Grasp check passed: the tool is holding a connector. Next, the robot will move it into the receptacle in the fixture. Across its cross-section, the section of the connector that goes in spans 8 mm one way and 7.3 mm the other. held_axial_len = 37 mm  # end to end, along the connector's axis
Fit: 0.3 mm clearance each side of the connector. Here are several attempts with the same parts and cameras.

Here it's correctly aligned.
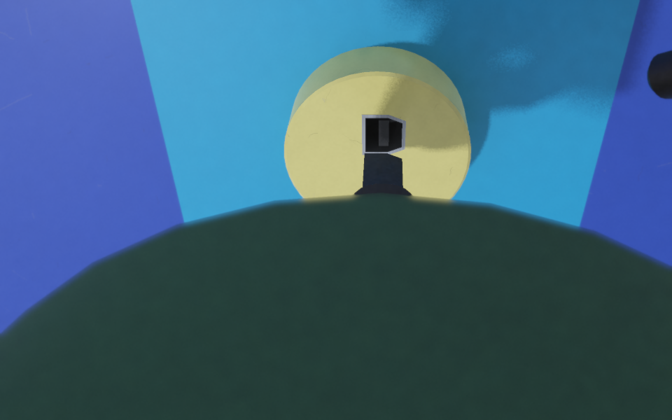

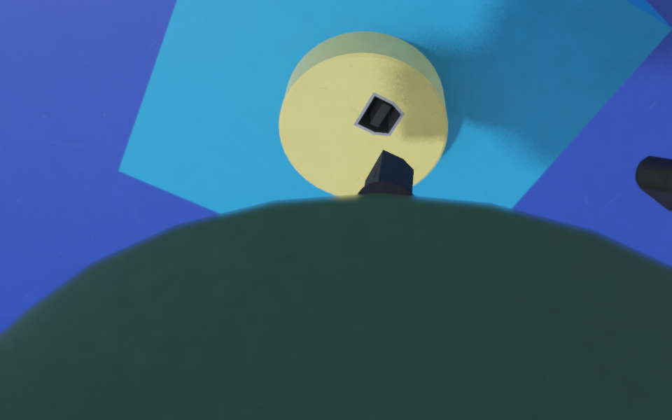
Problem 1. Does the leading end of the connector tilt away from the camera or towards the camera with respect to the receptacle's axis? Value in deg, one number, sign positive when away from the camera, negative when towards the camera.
2
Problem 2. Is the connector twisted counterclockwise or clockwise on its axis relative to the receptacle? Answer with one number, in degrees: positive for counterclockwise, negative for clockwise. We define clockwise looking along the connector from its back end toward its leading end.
3
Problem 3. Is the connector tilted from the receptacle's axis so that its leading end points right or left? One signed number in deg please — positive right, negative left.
4

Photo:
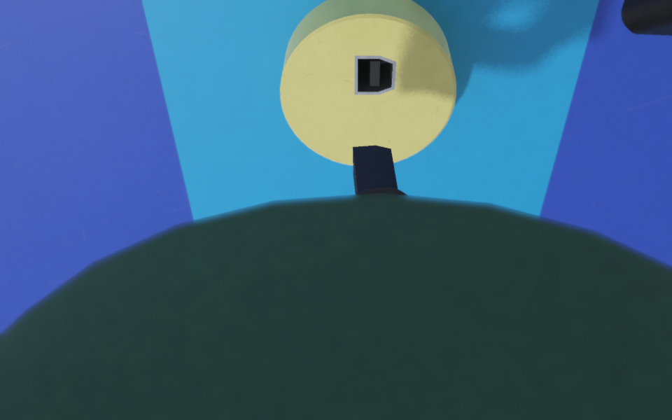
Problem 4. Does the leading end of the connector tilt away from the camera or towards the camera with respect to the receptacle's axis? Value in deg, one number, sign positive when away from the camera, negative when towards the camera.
-9
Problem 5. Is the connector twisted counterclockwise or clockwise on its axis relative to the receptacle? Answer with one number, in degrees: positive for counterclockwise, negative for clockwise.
1
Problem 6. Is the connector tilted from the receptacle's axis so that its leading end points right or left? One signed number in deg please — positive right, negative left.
-4

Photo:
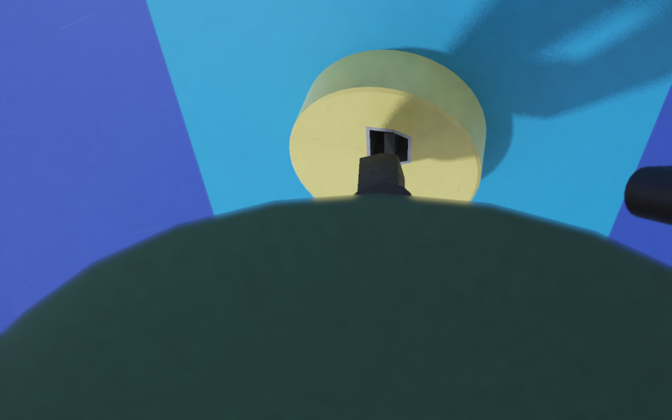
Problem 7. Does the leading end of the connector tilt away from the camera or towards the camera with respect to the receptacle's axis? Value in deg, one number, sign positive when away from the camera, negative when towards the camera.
12
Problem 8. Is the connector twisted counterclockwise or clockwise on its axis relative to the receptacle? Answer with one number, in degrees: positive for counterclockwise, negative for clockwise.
16
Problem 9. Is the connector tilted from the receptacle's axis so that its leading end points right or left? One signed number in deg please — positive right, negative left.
-8
